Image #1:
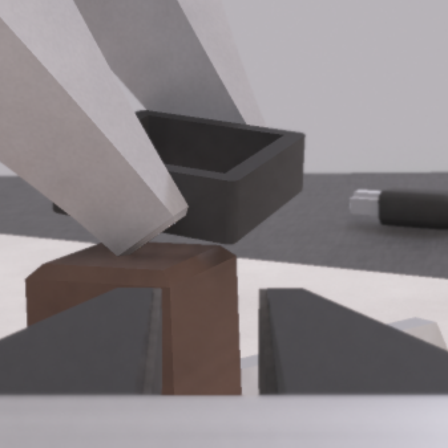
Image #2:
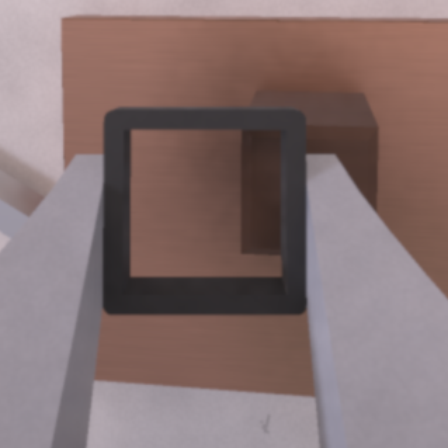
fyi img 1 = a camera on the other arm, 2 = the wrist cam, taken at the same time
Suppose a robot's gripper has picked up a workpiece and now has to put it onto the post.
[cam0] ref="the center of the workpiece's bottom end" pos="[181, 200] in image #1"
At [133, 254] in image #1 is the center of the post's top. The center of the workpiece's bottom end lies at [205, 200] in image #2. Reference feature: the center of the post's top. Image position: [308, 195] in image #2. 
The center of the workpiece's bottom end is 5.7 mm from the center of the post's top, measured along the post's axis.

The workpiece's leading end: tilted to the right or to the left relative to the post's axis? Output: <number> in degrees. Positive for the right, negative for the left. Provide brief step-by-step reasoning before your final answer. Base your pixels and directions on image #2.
Leading end at [205, 200]
10 mm back along its center line: [204, 211]
If it were straight, that would be at [196, 220]
The difference has a component of 6.0 px to the right
At about 6.32 px/mm, that's 6.0 / 6.32 = 0.9 mm
Its back end leans asin(0.9 / 10) = 5° that way, so its leading end points to the left
So: -5
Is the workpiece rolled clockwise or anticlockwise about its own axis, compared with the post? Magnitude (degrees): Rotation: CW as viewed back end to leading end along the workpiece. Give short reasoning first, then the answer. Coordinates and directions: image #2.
Across its leading end, its midline runs from [112, 200] to [299, 200]
Matched to the post, that would run from [112, 199] to [299, 201]
So it's rolled about 1° anticlockwise
So: anticlockwise, 1 deg
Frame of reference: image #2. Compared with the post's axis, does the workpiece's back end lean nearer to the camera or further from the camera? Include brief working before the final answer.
Leading end at [205, 200]
10 mm back along its center line: [204, 211]
If it were straight, that would be at [196, 220]
The difference has a component of 9.7 px nearer to the camera
At about 6.1 px/mm, that's 9.7 / 6.1 = 1.6 mm
Its back end leans asin(1.6 / 10) = 9° that way, so its leading end points further from the camera
So: nearer
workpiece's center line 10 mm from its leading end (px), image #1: [183, 143]
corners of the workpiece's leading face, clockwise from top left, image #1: [48, 212], [139, 163], [305, 190], [233, 246]
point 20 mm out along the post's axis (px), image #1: [128, 125]
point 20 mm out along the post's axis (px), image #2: [307, 236]
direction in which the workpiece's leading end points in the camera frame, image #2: [0.00, 0.04, 1.00]
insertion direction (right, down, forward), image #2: [0.13, -0.09, 0.99]
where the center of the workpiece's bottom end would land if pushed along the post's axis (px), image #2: [210, 190]
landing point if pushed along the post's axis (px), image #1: [183, 234]
